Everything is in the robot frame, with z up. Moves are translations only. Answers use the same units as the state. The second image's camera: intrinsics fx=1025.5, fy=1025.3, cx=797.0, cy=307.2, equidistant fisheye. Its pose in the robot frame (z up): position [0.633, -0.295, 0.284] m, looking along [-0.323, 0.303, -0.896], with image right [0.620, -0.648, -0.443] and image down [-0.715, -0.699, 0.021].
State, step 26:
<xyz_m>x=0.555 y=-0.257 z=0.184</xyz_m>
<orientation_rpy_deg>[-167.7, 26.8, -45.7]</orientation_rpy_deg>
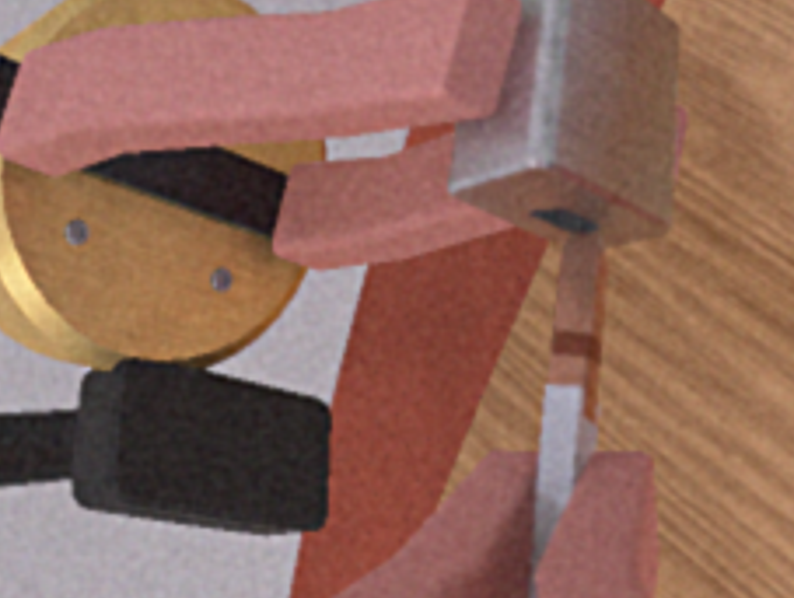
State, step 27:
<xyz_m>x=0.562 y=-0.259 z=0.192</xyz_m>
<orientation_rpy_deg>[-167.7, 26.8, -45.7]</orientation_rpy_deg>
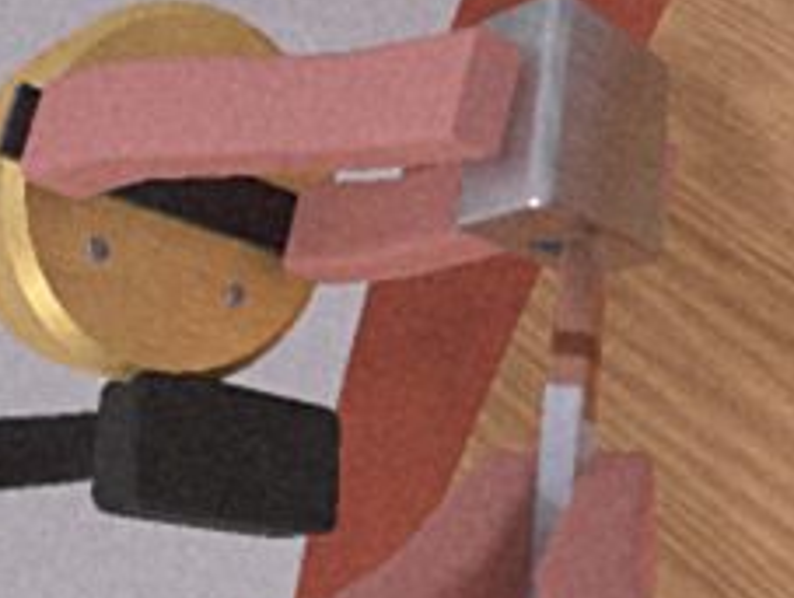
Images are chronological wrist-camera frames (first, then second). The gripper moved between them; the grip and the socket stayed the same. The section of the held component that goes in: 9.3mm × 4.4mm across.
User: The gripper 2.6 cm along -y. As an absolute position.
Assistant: x=0.562 y=-0.285 z=0.192
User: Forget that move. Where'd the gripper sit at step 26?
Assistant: x=0.555 y=-0.257 z=0.184
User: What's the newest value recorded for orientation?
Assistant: [-167.7, 26.8, -45.7]
